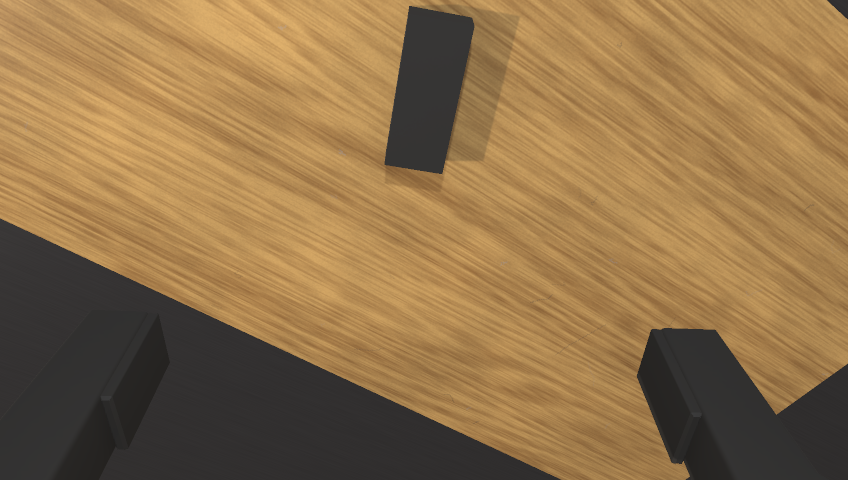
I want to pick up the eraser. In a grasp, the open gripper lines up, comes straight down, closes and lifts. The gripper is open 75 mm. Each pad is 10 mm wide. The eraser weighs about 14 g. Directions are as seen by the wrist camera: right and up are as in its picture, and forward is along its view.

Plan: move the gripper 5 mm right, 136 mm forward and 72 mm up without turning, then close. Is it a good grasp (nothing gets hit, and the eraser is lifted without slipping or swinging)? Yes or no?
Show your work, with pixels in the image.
Open fingertips: [328, 88] and [528, 96]
Their height above the table: 8 mm
Way in: clear.
The fingers overlap it by 5 mm from their tips.
Width at the pads: 23 mm
Once gripped, the pads press on it about 5° from head-on.
Weight: about 14 g
Center of mass: [426, 93], 1 mm horizontally from the middle of where it's gripped
The pads can hold that.
Answer: Yes

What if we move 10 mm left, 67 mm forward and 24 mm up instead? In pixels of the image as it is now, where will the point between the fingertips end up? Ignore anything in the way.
[374, 212]

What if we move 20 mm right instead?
[534, 344]
